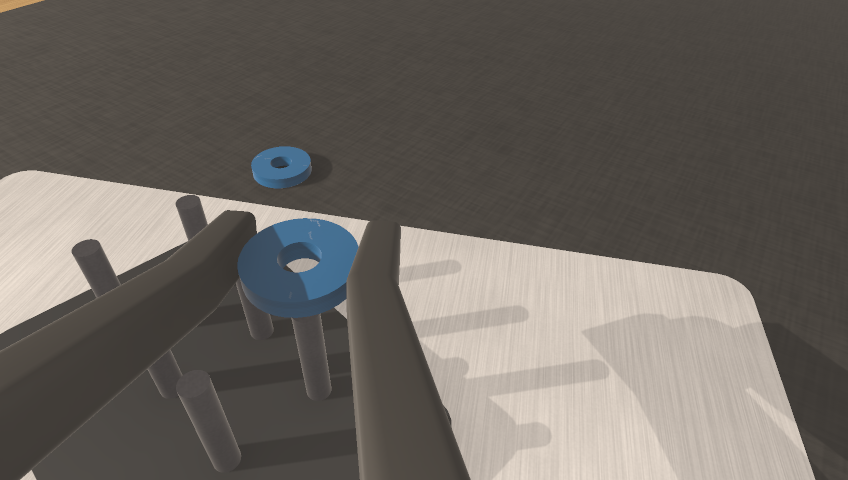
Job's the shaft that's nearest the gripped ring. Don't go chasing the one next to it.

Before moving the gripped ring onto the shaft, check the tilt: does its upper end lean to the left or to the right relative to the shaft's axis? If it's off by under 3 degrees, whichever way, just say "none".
none
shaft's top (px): (305, 311)
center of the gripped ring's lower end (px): (302, 273)
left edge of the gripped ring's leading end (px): (242, 284)
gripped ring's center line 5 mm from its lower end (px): (299, 258)
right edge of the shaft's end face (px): (319, 308)
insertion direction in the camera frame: [-0.03, 0.74, 0.67]
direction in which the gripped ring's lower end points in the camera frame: [-0.03, 0.74, 0.67]
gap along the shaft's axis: 13.8 mm
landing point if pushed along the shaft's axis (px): (308, 310)
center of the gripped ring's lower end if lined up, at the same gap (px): (298, 273)
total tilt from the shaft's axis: 0 degrees
